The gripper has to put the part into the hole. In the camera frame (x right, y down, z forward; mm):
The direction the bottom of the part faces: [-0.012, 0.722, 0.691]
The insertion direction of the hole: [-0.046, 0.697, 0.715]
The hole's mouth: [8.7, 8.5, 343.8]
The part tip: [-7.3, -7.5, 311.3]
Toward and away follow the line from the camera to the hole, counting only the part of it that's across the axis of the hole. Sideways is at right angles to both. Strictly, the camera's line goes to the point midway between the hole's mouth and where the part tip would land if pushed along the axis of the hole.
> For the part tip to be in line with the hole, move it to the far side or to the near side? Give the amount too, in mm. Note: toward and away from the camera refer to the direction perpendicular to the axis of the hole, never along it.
12 mm to the far side
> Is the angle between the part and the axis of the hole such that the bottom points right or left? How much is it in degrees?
2.1° right
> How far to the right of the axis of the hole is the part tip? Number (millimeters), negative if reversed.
-17
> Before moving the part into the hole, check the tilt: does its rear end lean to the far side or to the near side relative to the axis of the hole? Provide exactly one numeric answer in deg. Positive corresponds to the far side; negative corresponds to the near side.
+1.9
